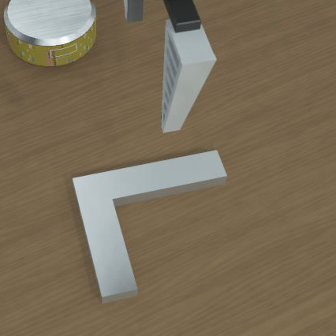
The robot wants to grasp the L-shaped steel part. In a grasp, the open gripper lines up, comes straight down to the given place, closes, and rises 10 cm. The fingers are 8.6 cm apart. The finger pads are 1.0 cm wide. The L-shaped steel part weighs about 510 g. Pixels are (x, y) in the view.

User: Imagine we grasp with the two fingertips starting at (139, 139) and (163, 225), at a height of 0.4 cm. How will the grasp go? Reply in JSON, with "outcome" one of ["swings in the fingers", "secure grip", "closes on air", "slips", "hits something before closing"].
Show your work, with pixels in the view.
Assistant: Way in: clear.
The fingers overlap it by 0.8 cm from their tips.
Width at the pads: 2.6 cm
Once gripped, the pads press on it head-on.
Weight: about 510 g
Center of mass: (133, 207), 3.1 cm horizontally from the middle of where it's gripped
The pads can hold that.
Answer: {"outcome": "secure grip"}
